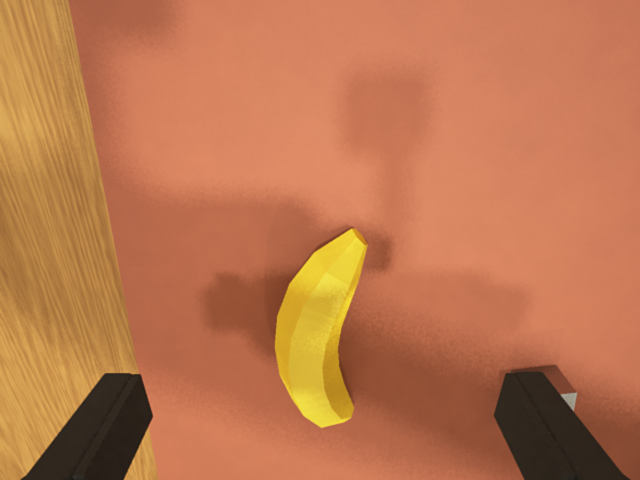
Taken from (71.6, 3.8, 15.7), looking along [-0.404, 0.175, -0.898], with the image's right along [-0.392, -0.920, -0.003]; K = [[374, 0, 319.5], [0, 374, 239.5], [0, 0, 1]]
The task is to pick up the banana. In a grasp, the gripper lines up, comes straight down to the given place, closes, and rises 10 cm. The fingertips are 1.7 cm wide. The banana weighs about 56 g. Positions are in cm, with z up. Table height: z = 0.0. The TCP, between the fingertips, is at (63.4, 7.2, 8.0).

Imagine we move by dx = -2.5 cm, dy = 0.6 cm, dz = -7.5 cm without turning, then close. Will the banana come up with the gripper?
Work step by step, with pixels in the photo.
Open fingertips: (228, 309) and (432, 308)
Their height above the table: 0.4 cm
Way in: clear.
The fingers overlap it by 2.3 cm from their tips.
Width at the pads: 3.6 cm
Once gripped, the pads press on it head-on.
Weight: about 56 g
Center of mass: (317, 346), 1.6 cm horizontally from the middle of where it's gripped
The pads can hold that.
Answer: Yes.
